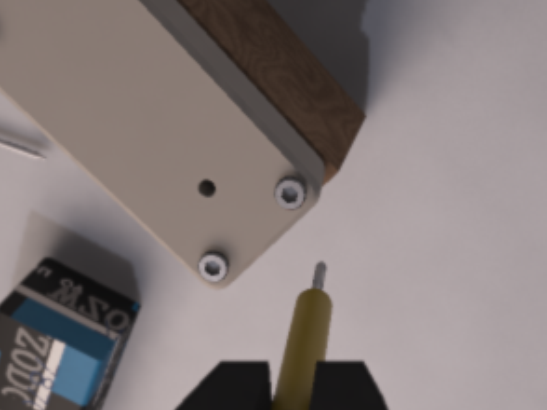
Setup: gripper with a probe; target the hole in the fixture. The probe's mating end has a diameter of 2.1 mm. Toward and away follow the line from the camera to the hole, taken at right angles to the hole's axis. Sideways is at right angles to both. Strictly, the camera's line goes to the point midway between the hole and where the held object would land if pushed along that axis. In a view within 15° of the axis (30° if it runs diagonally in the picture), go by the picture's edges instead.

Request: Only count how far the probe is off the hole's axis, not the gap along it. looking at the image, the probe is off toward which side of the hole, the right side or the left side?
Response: the right side

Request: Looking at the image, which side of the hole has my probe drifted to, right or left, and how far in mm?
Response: Right, 25.8 mm
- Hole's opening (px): (207, 188)
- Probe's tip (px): (322, 261)
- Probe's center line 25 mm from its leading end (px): (312, 314)
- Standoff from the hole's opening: 18.9 mm
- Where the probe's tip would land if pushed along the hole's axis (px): (327, 230)
